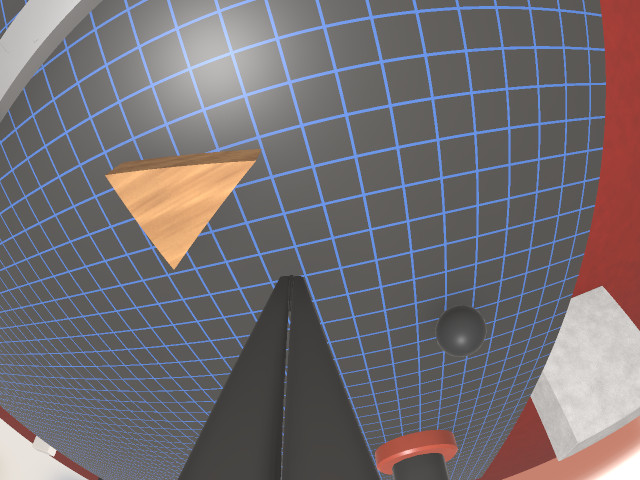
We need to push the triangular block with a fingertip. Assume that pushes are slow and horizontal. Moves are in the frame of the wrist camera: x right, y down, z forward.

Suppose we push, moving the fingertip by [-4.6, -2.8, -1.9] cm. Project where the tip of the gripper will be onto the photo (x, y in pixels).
[183, 219]

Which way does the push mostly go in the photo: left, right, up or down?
left

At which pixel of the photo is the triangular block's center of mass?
[178, 197]

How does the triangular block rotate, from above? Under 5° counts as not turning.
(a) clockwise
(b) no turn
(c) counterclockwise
a

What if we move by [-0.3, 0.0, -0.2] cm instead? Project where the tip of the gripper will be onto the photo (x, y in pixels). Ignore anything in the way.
[285, 280]
